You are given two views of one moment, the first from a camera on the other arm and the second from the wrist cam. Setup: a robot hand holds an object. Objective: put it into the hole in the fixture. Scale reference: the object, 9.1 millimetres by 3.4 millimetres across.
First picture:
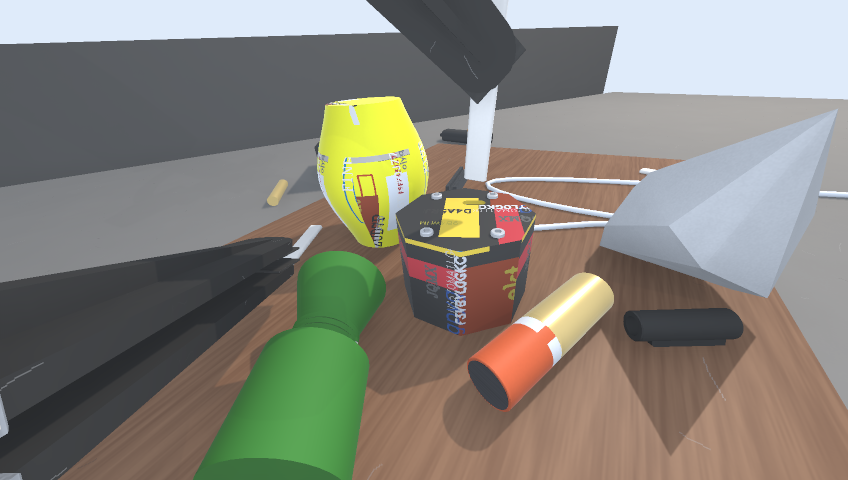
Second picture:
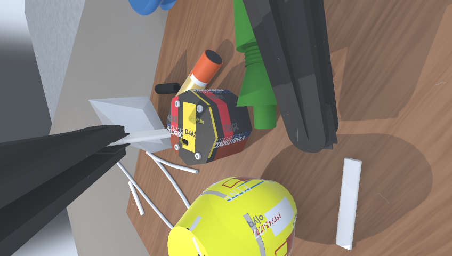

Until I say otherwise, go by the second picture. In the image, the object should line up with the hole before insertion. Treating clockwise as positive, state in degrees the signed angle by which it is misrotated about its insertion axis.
+18°

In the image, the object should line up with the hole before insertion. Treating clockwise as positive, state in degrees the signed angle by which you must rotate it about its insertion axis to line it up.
-18°

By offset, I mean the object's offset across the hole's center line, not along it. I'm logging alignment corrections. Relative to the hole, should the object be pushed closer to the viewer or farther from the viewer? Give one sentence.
It should be pushed farther from the viewer.

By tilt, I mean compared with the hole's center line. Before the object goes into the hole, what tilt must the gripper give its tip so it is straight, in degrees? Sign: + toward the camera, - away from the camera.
-4°

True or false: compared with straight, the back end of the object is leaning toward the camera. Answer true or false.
false

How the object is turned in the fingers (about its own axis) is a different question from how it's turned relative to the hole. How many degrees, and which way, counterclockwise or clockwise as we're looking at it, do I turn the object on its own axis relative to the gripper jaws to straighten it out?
22 degrees counterclockwise

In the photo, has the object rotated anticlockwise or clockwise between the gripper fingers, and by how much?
It has rotated 22° clockwise between the fingers.

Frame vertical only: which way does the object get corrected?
Toward the bottom
